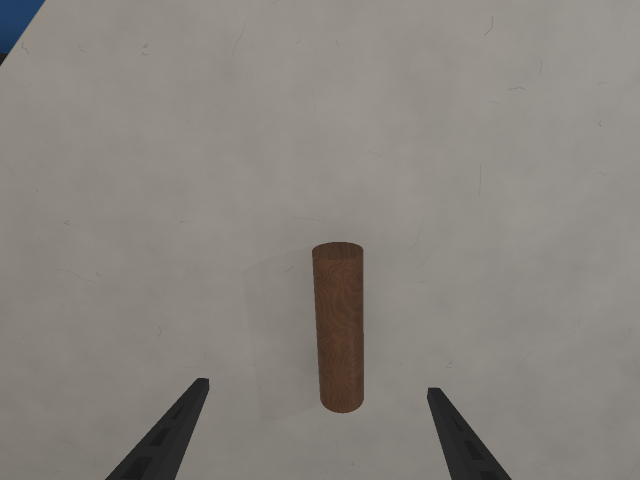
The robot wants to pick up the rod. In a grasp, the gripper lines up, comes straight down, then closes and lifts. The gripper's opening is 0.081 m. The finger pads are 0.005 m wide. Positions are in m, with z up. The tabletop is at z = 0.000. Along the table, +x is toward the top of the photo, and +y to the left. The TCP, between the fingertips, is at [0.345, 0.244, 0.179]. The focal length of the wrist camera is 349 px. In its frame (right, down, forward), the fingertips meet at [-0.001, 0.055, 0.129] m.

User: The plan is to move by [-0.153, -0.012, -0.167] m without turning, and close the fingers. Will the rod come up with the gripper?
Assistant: No

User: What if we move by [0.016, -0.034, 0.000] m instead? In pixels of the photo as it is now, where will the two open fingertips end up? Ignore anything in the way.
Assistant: [300, 347] and [530, 356]

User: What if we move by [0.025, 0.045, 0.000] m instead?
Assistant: [74, 324] and [304, 333]

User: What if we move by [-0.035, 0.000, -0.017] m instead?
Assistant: [229, 420] and [409, 427]

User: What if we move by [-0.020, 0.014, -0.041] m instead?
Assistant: [211, 356] and [372, 363]
